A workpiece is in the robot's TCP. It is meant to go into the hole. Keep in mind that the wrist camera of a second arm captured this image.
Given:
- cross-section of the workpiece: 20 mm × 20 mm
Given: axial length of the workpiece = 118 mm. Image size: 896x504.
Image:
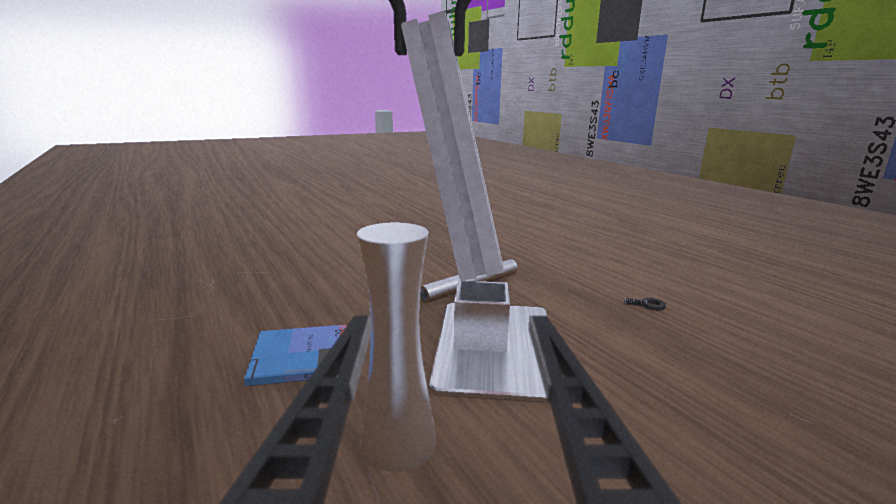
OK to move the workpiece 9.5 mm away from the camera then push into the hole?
No. That move goes the wrong way. Swing the workpiece's top 15 degrees right and 14 degrees toward the camera, pivoting on its lower end. Move the workpiece 9.5 mm toward the camera. Then slide it straight in.
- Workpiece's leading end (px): [482, 273]
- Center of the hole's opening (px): [482, 291]
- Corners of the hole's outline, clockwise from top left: [461, 281], [505, 283], [506, 302], [458, 299]
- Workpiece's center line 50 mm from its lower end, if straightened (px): [487, 169]
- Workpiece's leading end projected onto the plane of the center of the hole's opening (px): [482, 283]
